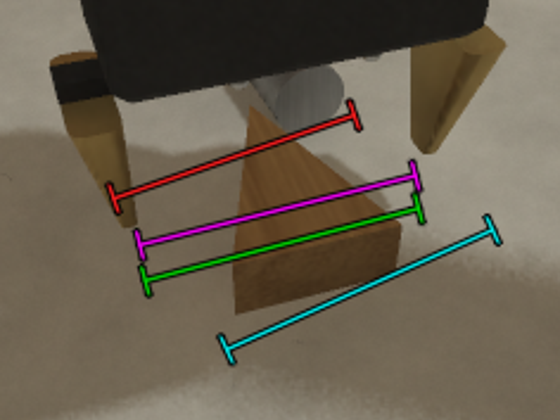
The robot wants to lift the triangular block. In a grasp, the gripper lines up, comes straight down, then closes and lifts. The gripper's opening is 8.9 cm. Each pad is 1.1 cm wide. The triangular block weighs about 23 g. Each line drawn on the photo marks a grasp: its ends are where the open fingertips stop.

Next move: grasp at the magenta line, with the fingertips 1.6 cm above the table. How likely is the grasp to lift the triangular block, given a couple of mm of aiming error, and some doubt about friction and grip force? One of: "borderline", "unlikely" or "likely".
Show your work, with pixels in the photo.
Open fingertips: (139, 244) and (415, 175)
Way in: clear.
The fingers overlap it by 0.5 cm from their tips.
Width at the pads: 3.7 cm
Once gripped, the pads press on it about 20° from head-on.
Weight: about 23 g
Center of mass: (292, 217), 0.1 cm horizontally from the middle of where it's gripped
The pads can hold that.
Answer: likely
